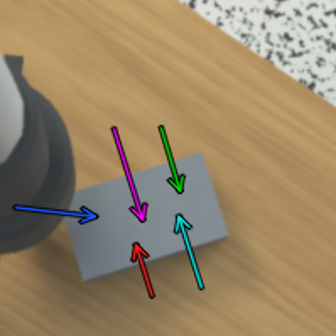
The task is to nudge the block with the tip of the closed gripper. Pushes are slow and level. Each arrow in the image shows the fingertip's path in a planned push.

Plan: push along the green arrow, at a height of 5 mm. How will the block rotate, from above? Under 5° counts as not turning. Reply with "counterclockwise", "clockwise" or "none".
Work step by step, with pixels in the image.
The push goes from [161, 127] to [180, 190].
In the image, it goes mostly down.
The center of mass is at [142, 219].
The push's line passes right of the center of mass.
Pushing down, right of the center of mass, turns it clockwise.
Answer: clockwise
